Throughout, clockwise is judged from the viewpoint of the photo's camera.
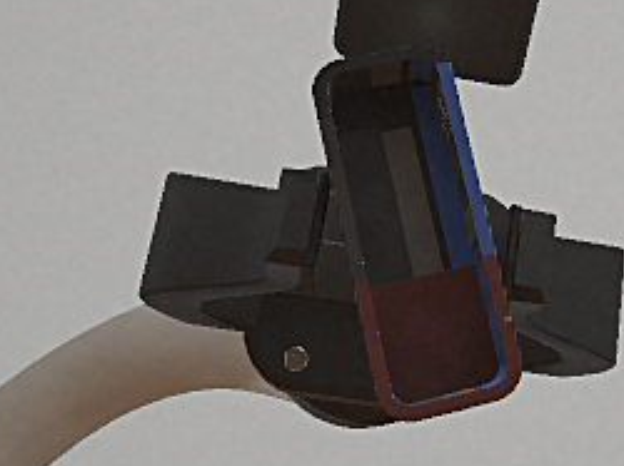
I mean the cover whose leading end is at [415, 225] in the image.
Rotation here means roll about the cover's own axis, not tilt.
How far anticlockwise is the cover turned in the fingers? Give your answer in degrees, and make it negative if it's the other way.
22
